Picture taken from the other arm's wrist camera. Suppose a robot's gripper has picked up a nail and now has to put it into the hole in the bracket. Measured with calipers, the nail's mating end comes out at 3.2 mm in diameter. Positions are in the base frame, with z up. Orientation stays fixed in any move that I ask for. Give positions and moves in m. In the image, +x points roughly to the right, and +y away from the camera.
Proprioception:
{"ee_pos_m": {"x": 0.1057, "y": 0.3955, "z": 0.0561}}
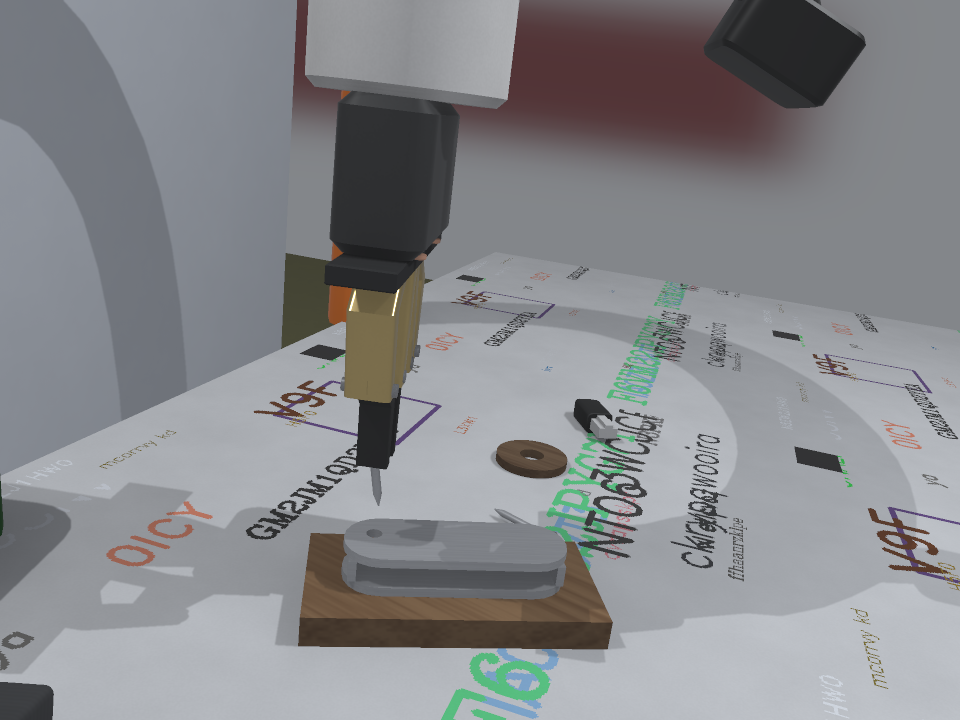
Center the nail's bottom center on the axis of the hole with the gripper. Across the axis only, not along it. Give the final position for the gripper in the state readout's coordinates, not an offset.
{"x": 0.1048, "y": 0.3966, "z": 0.0561}
